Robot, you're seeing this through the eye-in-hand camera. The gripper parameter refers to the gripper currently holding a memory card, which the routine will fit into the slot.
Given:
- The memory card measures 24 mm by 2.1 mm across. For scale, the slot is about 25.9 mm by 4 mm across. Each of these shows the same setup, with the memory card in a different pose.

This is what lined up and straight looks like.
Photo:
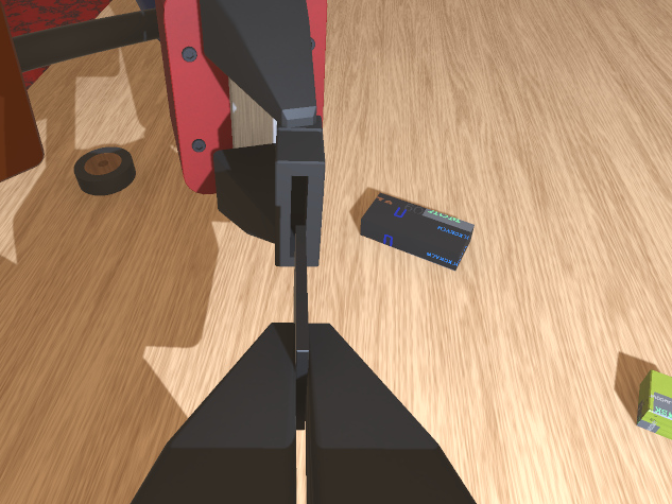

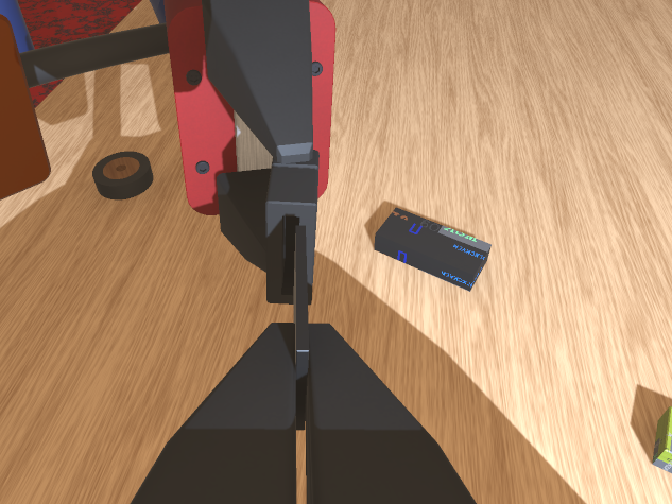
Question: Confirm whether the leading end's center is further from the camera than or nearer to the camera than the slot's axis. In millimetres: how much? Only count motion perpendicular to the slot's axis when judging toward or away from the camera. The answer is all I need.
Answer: Nearer, 5 mm
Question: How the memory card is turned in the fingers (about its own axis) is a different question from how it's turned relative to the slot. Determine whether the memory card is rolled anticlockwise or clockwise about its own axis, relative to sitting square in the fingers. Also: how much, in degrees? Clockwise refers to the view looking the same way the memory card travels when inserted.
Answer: 0 degrees
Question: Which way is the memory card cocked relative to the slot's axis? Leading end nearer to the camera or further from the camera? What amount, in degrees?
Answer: 0 degrees
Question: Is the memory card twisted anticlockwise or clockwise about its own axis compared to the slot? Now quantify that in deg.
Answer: 0 degrees
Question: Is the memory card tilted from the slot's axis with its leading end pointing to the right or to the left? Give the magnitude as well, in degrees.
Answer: Left, 3 degrees
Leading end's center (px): (299, 265)

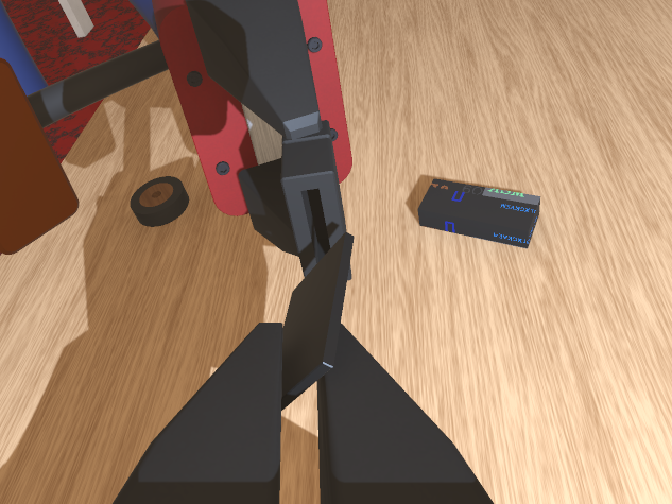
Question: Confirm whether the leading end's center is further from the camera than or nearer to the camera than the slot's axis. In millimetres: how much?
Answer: Further, 2 mm
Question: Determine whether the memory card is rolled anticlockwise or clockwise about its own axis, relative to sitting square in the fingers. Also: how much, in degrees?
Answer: Clockwise, 27 degrees
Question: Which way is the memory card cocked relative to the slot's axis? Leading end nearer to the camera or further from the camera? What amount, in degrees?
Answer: Nearer, 1 degree
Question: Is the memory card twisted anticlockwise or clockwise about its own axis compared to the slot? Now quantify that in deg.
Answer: Clockwise, 39 degrees
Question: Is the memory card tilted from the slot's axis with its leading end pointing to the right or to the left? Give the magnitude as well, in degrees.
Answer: Right, 11 degrees
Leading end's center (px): (321, 264)

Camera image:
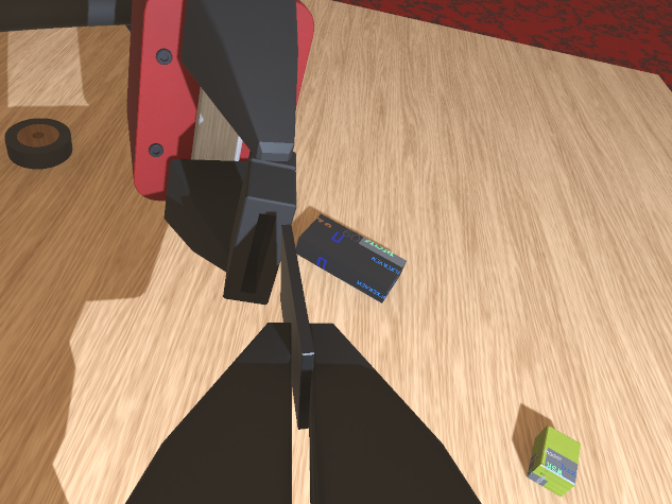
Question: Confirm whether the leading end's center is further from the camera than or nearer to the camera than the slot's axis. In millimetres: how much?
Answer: Nearer, 5 mm
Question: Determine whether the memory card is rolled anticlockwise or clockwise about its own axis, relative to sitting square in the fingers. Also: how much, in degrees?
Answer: 0 degrees
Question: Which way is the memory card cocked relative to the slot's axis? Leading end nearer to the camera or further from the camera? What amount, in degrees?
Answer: Nearer, 2 degrees
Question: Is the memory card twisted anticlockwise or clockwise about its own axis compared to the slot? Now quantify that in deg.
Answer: Anticlockwise, 12 degrees
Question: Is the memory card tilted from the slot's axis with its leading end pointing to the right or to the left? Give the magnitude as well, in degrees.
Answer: Left, 7 degrees
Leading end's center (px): (285, 264)

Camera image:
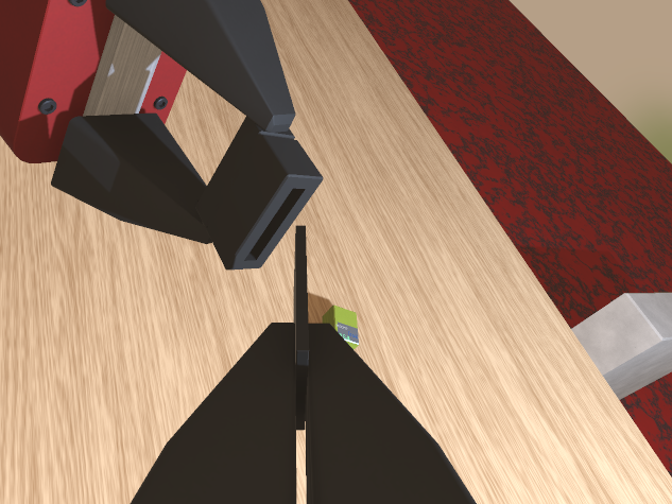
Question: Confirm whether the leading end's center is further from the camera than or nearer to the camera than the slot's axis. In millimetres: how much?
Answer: Nearer, 5 mm
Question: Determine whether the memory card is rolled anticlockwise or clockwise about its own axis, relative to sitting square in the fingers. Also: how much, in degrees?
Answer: 0 degrees
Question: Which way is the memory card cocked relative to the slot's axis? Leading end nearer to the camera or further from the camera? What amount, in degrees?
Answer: Further, 23 degrees
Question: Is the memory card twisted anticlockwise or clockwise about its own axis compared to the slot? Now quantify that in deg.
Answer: Anticlockwise, 28 degrees
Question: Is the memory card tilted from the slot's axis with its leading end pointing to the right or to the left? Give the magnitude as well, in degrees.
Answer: Right, 20 degrees
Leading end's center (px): (299, 265)
